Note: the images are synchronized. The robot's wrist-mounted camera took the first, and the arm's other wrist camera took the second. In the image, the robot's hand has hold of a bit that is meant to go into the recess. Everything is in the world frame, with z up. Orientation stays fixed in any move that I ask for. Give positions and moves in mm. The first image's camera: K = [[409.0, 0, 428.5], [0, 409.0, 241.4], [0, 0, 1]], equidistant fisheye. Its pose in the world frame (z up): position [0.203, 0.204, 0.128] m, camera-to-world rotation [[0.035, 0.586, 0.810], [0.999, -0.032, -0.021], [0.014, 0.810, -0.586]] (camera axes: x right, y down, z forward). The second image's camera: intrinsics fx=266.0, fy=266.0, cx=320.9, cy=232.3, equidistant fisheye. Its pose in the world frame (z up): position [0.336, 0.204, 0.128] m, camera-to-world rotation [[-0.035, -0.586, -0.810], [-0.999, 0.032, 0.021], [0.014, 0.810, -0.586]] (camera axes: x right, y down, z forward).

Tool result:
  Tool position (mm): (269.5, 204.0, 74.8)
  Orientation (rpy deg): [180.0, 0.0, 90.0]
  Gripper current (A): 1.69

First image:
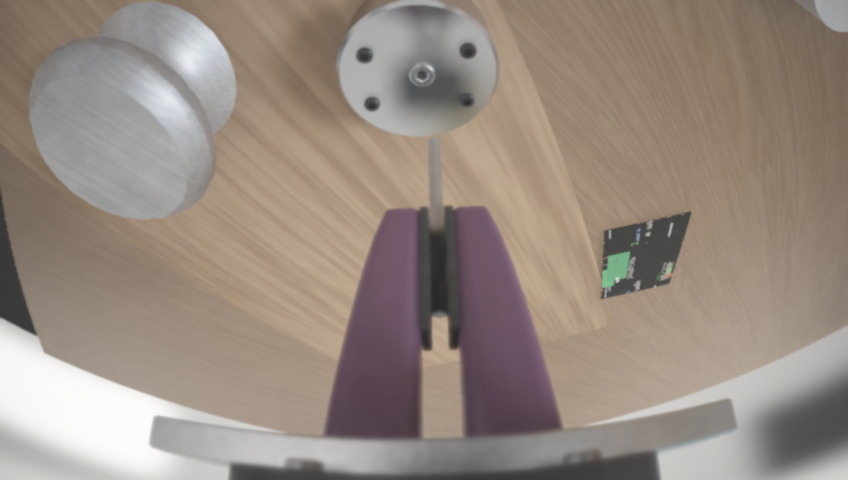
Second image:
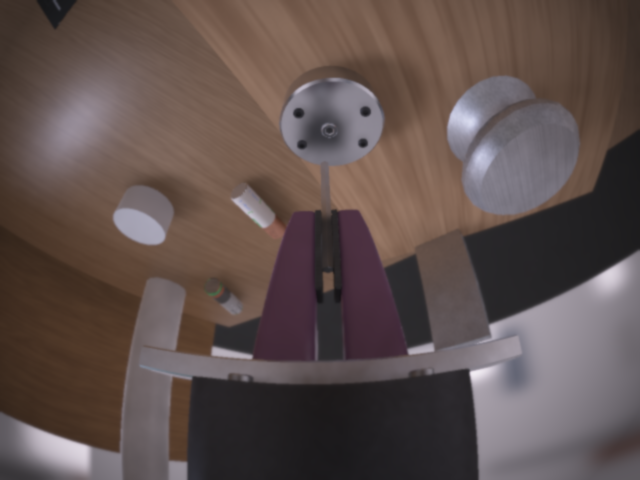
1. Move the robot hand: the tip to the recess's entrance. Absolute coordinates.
(266.8, 201.1, 46.7)
